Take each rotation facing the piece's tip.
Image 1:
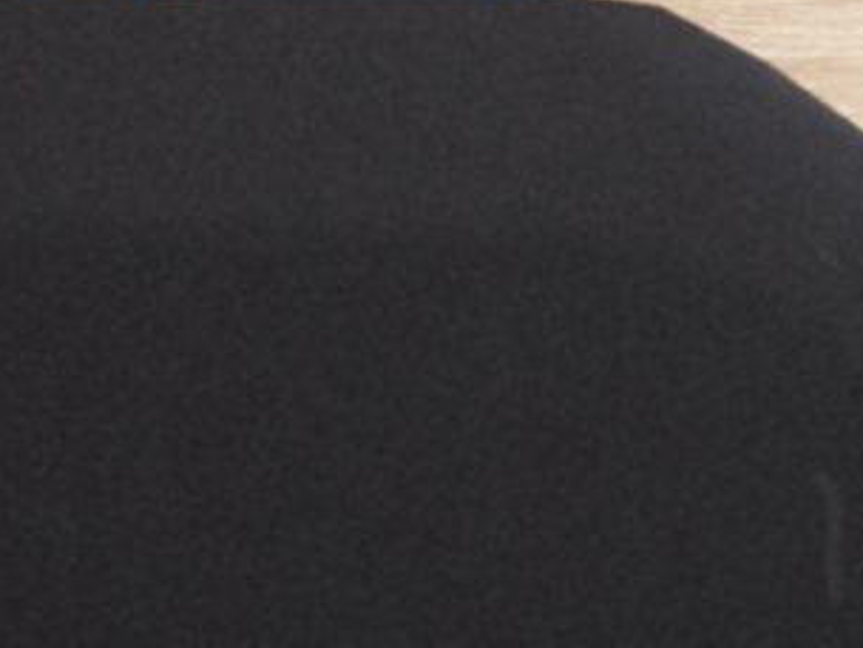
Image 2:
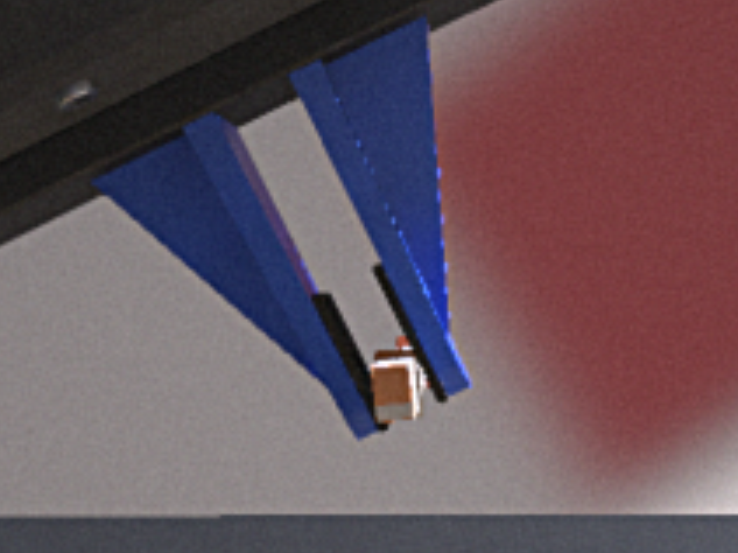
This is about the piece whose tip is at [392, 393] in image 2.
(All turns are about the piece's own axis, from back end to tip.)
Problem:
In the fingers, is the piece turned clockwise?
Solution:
yes
